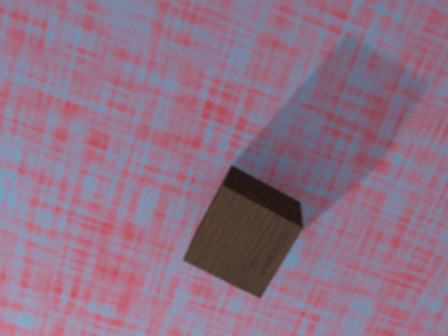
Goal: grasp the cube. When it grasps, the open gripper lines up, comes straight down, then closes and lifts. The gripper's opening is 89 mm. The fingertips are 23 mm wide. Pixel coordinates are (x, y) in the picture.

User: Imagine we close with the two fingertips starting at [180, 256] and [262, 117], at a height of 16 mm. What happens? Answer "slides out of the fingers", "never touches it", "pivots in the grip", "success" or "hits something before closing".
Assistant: success
